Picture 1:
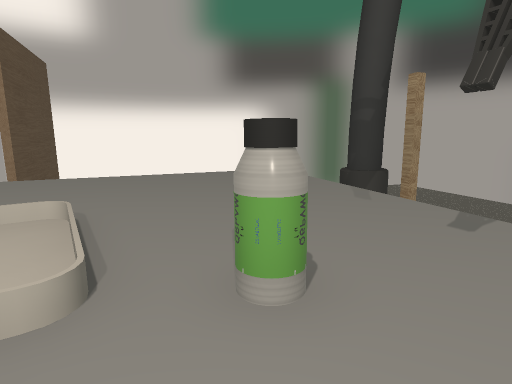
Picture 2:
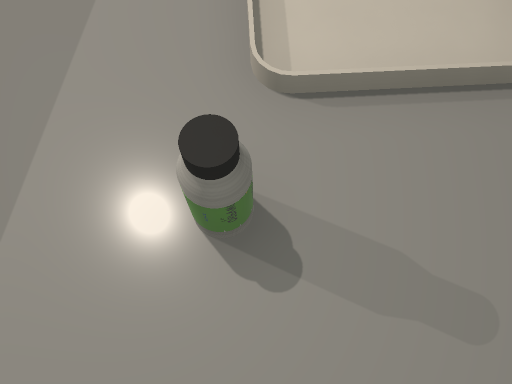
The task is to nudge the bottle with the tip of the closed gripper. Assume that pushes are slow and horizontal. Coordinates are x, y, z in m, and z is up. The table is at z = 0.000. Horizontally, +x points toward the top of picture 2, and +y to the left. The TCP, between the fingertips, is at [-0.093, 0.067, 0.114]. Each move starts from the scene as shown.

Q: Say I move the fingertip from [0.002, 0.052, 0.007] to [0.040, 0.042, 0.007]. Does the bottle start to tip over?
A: No

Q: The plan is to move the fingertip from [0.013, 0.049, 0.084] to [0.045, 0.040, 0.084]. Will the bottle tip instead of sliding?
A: Yes.

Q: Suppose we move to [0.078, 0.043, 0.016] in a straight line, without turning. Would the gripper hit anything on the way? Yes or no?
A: Yes

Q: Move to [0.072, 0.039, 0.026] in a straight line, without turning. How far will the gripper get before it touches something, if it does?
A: About 0.133 m

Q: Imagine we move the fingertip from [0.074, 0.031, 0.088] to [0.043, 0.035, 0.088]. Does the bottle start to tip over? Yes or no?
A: Yes

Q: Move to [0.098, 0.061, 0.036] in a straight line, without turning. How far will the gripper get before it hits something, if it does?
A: About 0.133 m
